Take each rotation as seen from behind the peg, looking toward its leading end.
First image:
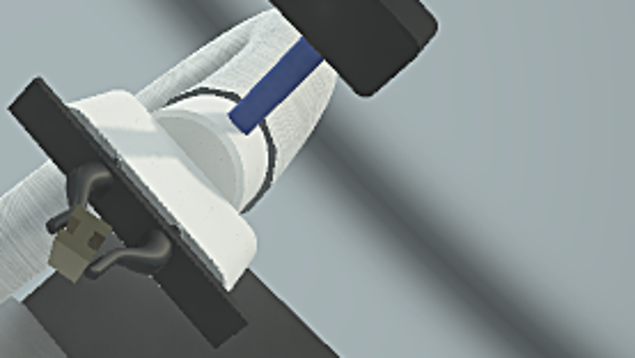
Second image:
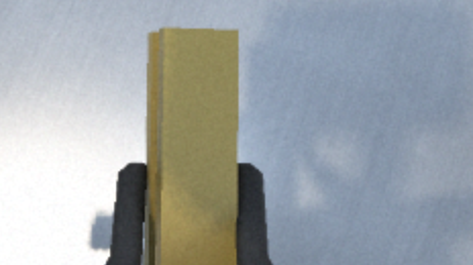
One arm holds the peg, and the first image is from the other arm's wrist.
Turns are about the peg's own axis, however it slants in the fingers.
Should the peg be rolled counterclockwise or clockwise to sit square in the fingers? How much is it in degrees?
16° counterclockwise
